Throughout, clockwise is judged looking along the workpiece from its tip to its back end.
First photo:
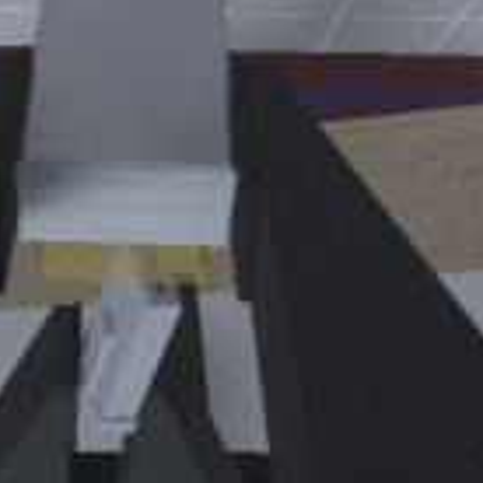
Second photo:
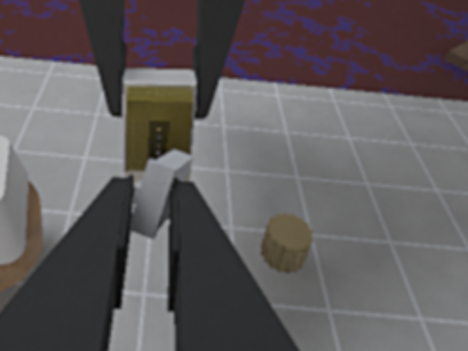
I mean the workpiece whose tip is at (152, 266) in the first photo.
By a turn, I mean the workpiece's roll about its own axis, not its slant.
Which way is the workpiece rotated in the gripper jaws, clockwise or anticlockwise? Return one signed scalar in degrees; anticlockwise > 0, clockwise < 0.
+13
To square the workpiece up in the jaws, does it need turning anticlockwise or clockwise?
Clockwise
